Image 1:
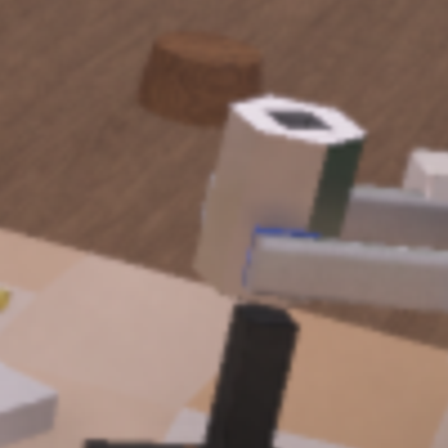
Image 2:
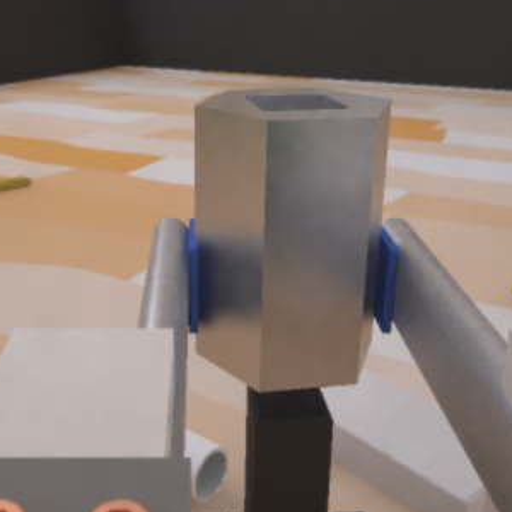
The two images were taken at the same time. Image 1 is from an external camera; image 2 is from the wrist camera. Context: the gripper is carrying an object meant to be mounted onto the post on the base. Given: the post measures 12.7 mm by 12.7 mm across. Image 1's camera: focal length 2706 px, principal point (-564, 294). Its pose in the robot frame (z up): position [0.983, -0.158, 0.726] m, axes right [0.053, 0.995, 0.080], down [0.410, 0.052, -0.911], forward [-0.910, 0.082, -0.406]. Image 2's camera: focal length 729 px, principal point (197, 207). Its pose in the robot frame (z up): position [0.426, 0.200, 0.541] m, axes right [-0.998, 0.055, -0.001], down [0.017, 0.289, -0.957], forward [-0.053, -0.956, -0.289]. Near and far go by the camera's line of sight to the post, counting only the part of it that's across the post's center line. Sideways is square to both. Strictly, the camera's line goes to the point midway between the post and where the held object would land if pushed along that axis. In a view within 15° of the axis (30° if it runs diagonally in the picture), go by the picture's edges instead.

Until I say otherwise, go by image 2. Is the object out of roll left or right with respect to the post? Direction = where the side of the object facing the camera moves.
Right
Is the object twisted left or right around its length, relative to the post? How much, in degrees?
Right, 5.7°
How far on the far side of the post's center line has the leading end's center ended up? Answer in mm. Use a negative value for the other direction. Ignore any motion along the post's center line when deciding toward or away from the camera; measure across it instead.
3.8
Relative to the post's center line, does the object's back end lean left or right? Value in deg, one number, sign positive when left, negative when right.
-0.2
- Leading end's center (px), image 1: (258, 283)
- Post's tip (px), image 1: (267, 312)
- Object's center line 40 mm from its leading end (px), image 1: (296, 126)
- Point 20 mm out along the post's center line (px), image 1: (284, 235)
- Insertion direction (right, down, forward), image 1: [-0.08, 0.91, 0.41]
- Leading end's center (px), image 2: (285, 347)
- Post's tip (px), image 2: (288, 398)
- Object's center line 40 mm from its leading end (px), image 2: (294, 112)
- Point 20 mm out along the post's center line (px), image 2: (292, 288)
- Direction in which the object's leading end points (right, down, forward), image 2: [0.00, 0.95, 0.31]
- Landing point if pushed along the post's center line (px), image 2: (283, 386)
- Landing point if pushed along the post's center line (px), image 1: (251, 312)
